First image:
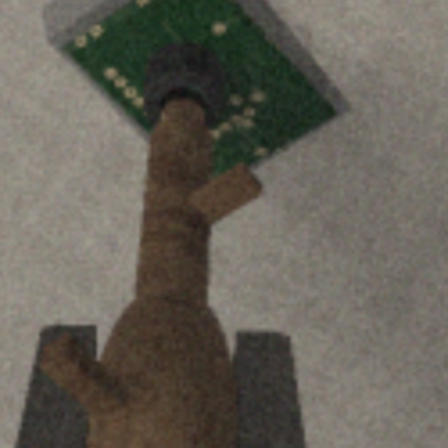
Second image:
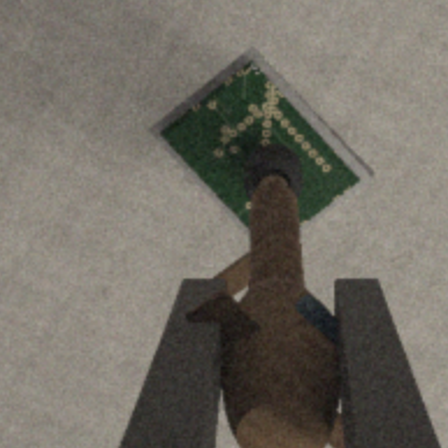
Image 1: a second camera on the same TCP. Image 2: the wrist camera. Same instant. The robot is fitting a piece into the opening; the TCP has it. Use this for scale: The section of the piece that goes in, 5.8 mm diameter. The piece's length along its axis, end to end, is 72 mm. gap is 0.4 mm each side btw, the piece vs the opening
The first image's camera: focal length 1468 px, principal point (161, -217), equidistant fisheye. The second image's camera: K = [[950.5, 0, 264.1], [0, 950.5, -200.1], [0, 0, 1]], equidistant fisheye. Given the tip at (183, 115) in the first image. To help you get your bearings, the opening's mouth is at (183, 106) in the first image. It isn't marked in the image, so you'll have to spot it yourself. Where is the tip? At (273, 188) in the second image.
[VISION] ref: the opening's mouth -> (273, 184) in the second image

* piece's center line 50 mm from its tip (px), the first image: (166, 370)
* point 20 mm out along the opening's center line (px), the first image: (181, 200)
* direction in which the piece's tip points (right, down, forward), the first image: [0.05, -0.36, 0.93]
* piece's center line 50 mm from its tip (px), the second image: (278, 336)
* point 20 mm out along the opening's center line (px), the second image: (272, 228)
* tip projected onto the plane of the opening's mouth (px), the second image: (273, 184)
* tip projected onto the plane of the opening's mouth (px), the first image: (183, 106)
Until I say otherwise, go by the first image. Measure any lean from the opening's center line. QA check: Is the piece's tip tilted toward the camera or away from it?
The tip is tilted 3° away from the camera.
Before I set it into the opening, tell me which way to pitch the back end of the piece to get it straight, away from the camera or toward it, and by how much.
Away from the camera by 3°
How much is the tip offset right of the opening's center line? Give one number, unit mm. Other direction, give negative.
0.0
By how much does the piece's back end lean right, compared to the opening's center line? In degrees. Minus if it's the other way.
-1
